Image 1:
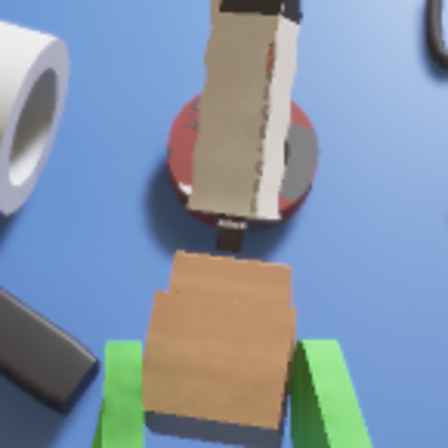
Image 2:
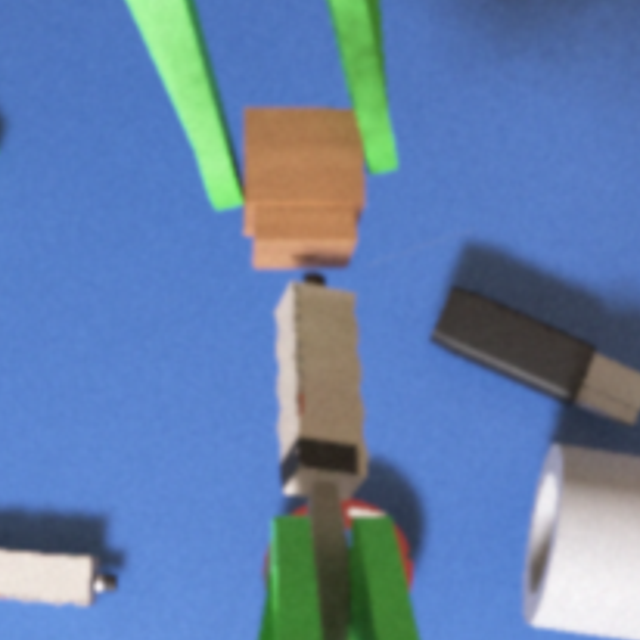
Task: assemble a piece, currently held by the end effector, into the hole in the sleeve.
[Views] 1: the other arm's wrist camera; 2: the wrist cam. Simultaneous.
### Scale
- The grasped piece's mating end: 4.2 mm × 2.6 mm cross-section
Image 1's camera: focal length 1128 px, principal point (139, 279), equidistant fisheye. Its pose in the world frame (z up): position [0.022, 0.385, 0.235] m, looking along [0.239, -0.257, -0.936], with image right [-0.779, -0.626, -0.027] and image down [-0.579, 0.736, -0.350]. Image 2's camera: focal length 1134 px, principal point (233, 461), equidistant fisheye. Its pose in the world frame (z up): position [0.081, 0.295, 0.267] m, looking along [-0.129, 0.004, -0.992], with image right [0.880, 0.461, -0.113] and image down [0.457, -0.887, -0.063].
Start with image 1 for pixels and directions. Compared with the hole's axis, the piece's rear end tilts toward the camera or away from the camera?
toward
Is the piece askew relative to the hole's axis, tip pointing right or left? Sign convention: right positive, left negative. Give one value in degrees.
2
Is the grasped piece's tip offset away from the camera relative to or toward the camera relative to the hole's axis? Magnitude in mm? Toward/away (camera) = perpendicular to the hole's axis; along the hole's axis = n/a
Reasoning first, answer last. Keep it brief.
Image 1: tip at (228, 251), hole at (236, 274)
Image 2: tip at (314, 276), hole at (303, 256)
Let g be the gap along the axis, d the offset away from image 1's camera, and s the offset to the right in image 1
s ≈ -1.8 mm
In image 1 it looks 3.3 mm out along the axis: 0.95 g - 0.31 d = 3.3
In image 2 it looks 3.4 mm out along the axis: 0.96 g + 0.29 d + 0.02 s = 3.4
Solving: g = 3.5 mm, d = 0.2 mm
Answer: away, 0.2 mm
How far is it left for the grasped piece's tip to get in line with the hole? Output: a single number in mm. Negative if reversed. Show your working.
Tip at (228, 251), hole at (236, 274)
Gap along the axis ≈ 3.5 mm
Pushed straight in, it lands at (225, 273)
Its miss has a component of 11.8 px left
Scale that way ≈ 6.7 px/mm
Offset = 11.8 / 6.7 = 1.8 mm
Answer: -1.8
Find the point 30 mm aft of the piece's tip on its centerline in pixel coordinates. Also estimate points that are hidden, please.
(251, 53)
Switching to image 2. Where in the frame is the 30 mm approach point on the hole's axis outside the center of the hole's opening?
(307, 429)
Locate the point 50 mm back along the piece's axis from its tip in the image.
(326, 541)
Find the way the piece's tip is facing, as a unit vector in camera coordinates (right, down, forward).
[0.00, -0.87, 0.50]
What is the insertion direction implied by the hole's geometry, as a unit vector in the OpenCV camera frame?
[-0.01, -0.99, 0.11]
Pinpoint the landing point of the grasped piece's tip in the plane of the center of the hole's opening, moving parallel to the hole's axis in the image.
(313, 256)
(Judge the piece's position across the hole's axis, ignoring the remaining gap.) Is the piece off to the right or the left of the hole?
It's off to the right.
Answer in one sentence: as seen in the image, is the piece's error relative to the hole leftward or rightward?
Its error is rightward.
